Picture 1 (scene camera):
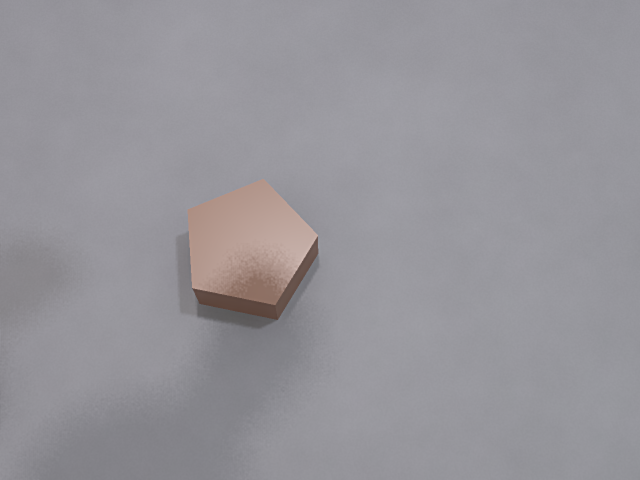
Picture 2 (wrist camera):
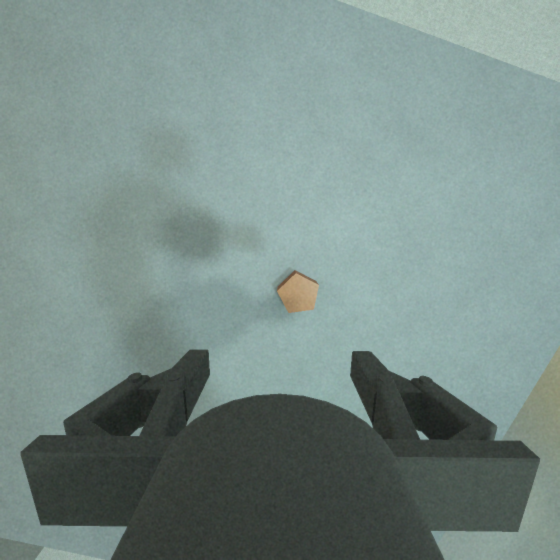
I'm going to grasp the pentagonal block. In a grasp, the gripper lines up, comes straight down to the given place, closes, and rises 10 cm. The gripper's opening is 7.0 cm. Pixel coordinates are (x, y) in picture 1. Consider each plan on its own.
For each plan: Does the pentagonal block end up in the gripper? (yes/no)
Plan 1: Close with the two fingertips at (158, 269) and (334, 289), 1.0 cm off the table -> yes
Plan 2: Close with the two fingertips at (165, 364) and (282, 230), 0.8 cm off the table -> no
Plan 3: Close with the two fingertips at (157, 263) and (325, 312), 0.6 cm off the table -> yes
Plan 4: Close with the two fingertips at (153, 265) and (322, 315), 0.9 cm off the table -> yes
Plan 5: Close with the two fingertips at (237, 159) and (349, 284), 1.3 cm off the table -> yes
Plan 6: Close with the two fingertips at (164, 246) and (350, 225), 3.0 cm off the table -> no
